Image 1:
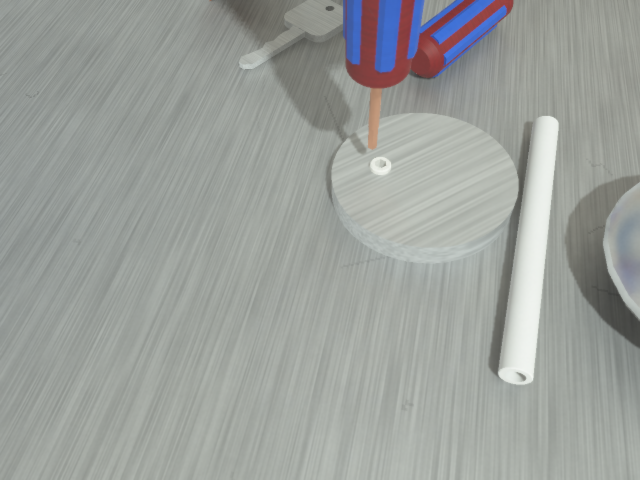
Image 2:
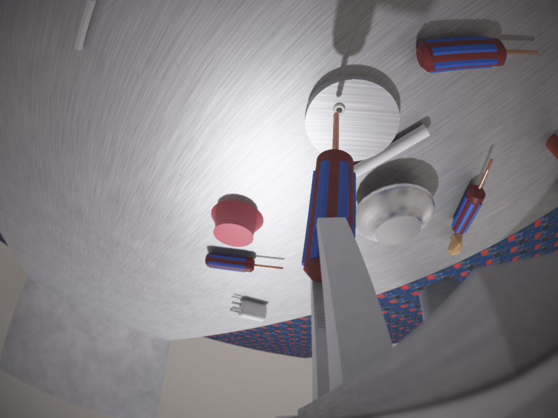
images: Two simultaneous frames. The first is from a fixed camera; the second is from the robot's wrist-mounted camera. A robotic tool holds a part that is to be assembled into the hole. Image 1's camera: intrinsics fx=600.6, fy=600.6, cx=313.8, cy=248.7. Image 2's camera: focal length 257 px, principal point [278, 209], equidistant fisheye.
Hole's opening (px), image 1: [380, 163]
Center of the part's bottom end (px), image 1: [372, 145]
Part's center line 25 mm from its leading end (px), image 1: [375, 93]
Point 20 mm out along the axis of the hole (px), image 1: [384, 116]
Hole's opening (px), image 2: [339, 110]
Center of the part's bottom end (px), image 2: [336, 114]
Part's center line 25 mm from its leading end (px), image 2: [335, 144]
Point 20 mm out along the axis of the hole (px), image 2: [343, 127]
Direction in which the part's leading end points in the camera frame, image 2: [0.17, -0.85, 0.50]
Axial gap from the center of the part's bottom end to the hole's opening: 8 mm
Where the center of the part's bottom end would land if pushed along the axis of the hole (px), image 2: [334, 107]
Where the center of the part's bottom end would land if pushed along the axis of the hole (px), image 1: [371, 163]
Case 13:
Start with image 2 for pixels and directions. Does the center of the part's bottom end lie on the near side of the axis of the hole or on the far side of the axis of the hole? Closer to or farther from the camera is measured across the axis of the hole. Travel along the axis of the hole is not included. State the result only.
Near side
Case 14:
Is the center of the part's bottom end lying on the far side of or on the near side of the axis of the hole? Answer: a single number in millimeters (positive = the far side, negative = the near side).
-2
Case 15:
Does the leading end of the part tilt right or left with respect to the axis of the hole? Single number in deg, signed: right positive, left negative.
8
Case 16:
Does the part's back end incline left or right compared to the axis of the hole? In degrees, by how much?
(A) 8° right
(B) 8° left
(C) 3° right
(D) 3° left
B
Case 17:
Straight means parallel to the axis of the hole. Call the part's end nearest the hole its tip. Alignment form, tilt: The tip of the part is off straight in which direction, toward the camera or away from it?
The tip is off straight by 7° toward the camera.
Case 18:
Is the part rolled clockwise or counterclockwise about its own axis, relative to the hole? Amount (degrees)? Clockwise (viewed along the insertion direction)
Hard to tell from this view: probably between 13° clockwise and 16° counterclockwise. I'd look again from closer, or from another side.
